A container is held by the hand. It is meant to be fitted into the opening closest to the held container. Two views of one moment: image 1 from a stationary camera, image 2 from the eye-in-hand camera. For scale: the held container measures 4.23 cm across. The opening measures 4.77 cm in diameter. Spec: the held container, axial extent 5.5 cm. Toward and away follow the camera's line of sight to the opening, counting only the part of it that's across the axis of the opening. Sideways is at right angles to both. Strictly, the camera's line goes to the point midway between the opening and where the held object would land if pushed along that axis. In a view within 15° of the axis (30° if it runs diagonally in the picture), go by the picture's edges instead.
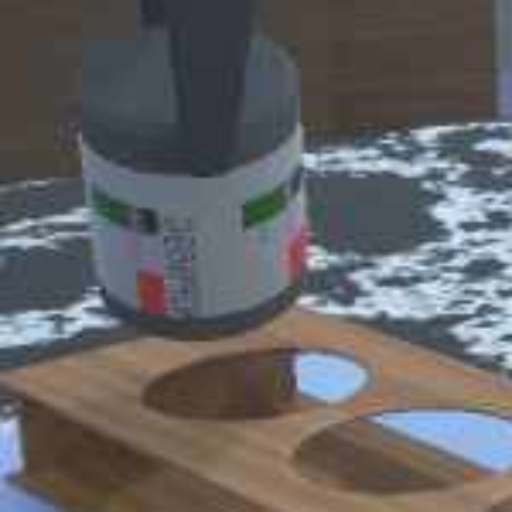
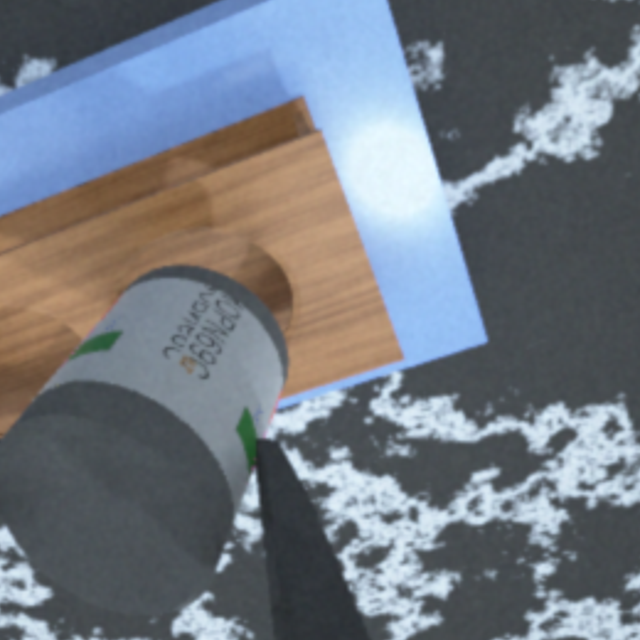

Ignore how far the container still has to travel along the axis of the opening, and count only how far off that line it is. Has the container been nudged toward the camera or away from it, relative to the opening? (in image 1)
Toward it
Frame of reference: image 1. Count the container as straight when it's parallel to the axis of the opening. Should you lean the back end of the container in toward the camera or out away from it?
away
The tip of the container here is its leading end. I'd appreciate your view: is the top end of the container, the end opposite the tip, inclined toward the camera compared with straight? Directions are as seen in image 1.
Yes
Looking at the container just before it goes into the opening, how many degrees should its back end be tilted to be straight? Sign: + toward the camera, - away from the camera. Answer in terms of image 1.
-22°
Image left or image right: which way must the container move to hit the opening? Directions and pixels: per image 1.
Image right
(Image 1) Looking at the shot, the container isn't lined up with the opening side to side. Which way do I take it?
Right
